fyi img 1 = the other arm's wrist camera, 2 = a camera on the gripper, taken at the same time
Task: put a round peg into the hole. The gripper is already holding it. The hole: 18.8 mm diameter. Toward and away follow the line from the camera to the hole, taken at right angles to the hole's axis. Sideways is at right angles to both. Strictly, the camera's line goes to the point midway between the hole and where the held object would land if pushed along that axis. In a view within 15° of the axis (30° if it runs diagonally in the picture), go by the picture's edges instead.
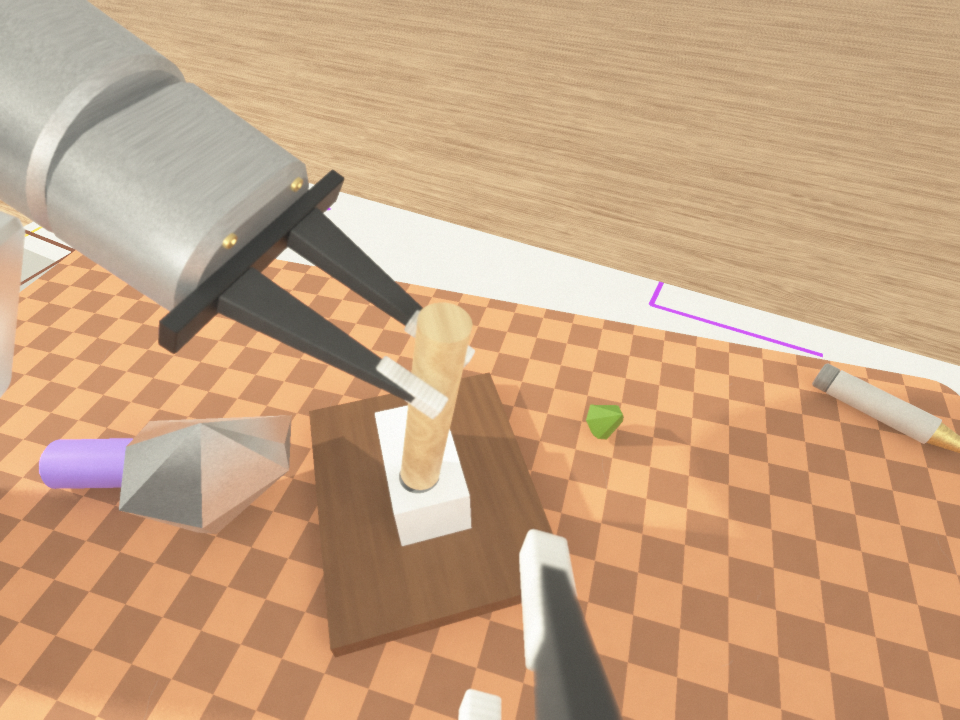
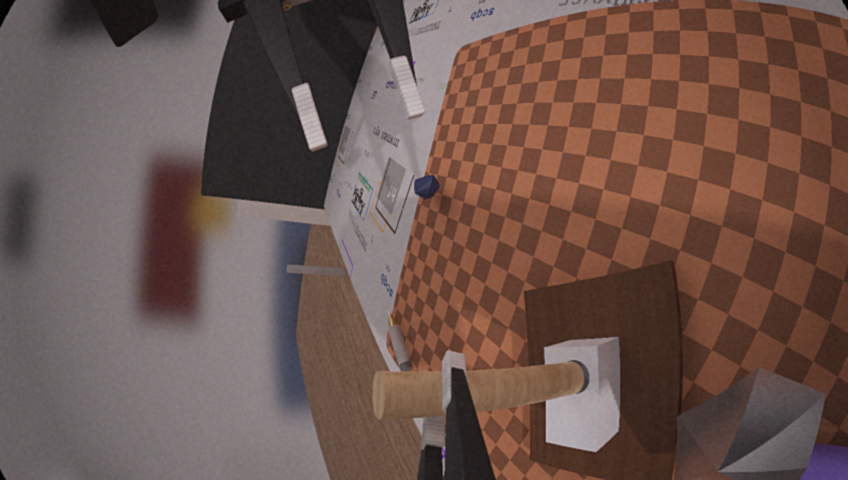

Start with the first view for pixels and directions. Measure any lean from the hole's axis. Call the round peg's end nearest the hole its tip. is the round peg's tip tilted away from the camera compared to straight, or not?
yes
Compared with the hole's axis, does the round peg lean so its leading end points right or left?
Left
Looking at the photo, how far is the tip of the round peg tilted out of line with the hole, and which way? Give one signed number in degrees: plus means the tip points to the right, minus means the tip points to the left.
-9.0°
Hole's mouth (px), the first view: (419, 475)
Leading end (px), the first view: (420, 471)
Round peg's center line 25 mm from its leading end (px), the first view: (425, 442)
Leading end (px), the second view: (570, 378)
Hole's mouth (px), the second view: (574, 377)
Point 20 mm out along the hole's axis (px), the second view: (553, 386)
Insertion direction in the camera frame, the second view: [0.84, 0.08, 0.53]
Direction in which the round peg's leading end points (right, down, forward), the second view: [0.92, 0.15, 0.37]
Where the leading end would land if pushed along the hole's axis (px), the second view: (573, 376)
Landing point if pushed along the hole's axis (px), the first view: (420, 475)
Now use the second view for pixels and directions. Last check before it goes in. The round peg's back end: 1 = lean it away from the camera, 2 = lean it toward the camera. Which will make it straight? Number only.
2
